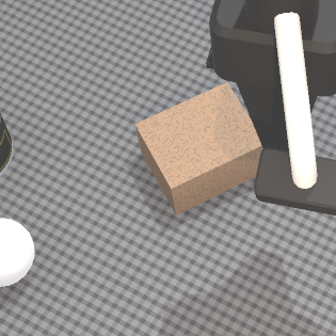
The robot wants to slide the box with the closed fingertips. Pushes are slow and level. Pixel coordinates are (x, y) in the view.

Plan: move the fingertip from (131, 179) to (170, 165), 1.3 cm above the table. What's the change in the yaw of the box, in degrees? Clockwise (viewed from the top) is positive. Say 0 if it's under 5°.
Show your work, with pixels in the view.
In the view, it goes mostly right.
The center of mass is at (201, 148). Projected to the push's height, it's at (202, 153).
The push's line passes through the center of mass.
Pushing right, through the center of mass, slides it with almost no turn.
Answer: 0
